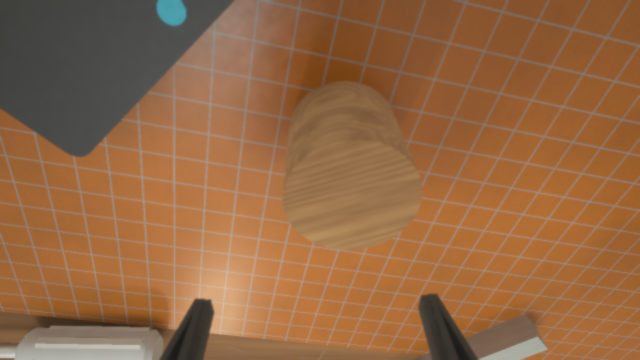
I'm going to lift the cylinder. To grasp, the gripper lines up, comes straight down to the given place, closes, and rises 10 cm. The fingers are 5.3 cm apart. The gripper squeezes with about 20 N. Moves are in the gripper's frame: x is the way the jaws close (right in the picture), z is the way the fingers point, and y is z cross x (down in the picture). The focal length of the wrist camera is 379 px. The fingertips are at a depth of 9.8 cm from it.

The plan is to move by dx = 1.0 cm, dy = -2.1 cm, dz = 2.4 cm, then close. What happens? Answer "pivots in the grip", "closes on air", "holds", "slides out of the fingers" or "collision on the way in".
holds

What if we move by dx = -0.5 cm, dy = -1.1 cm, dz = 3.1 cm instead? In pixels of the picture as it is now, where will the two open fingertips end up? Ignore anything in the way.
(213, 197) and (385, 194)

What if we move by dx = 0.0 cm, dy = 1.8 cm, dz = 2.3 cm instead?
(236, 279) and (395, 276)
